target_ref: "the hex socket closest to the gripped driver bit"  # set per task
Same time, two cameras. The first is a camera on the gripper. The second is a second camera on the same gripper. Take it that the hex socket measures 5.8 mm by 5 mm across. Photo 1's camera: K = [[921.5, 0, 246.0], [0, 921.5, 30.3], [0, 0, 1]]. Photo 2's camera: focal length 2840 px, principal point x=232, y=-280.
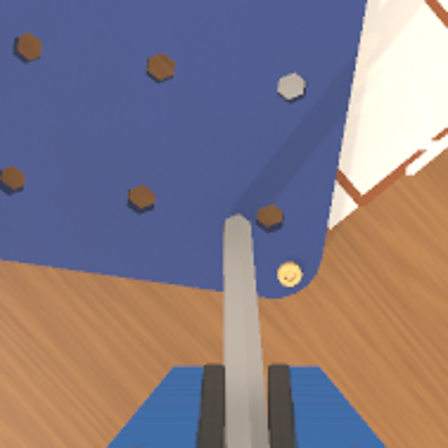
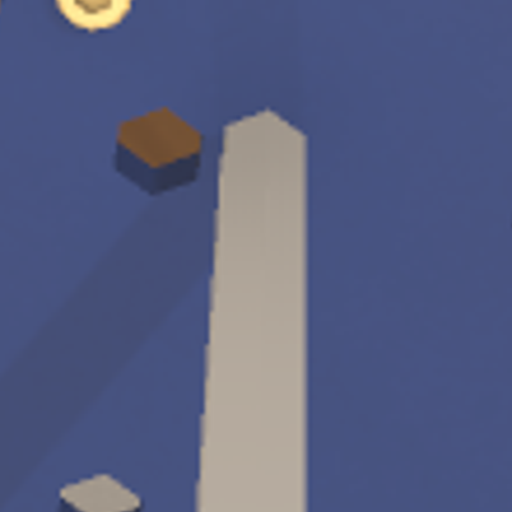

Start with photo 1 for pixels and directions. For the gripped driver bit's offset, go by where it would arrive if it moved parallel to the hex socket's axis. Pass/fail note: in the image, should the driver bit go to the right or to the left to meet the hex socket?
To the right
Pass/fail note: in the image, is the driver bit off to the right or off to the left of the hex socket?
Off to the left
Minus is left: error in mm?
-6 mm
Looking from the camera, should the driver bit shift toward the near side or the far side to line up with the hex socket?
Near side
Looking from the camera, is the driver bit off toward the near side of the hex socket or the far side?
Far side
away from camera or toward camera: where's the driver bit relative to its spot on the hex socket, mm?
away from camera, 1 mm
